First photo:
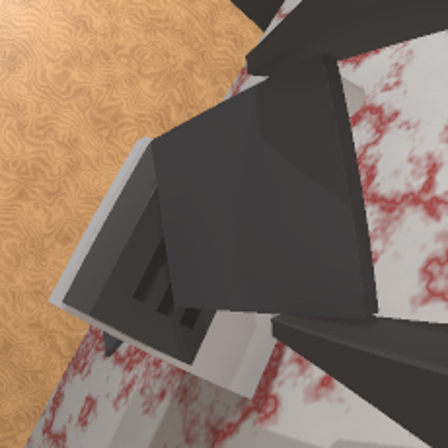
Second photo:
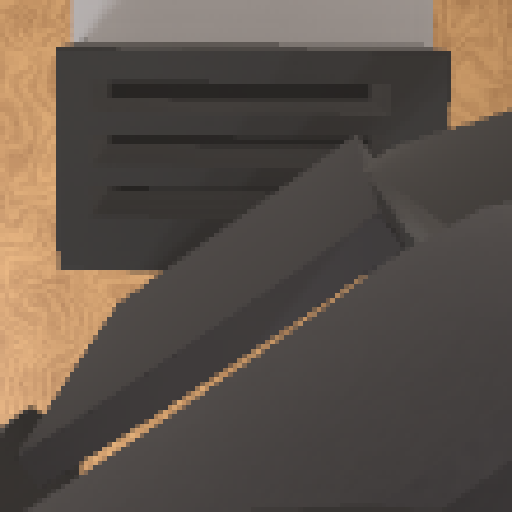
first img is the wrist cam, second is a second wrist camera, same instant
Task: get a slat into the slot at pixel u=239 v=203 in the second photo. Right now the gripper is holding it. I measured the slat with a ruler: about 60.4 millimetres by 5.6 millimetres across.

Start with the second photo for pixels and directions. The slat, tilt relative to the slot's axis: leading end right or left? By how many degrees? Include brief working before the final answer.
Leading end at (243, 231)
50 mm back along its center line: (222, 296)
If it were straight, that would be at (244, 296)
The difference has a component of 22.4 px left
At about 6.32 px/mm, that's 22.4 / 6.32 = 3.5 mm
Its tail end leans asin(3.5 / 50) = 4° that way, so its leading end points right
=> right, 4°
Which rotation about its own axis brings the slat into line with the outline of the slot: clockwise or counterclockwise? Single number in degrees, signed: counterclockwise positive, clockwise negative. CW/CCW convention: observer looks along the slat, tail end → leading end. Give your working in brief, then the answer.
Across its leading end, its midline runs from (234, 220) to (251, 242)
Matched to the slot, that would run from (243, 218) to (242, 245)
So it's rolled about 37° counterclockwise
=> -37
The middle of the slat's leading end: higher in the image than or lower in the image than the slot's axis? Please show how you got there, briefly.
Leading end at (243, 231), slot at (239, 203)
Gap along the axis ≈ 3.2 mm
Pushed straight in, it lands at (243, 228)
Its miss has a component of 24.6 px toward the bottom of the picture
Scale that way ≈ 4.76 px/mm
Offset = 24.6 / 4.76 = 5.2 mm
=> lower
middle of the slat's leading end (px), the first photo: (168, 222)
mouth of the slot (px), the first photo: (176, 227)
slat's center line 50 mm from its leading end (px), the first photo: (259, 202)
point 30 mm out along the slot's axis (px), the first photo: (221, 224)
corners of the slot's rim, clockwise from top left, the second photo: (90, 186), (387, 189), (386, 219), (90, 216)
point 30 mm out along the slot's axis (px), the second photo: (239, 234)
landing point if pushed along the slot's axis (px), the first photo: (164, 222)
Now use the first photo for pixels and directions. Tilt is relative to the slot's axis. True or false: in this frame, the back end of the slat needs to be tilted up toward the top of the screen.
False
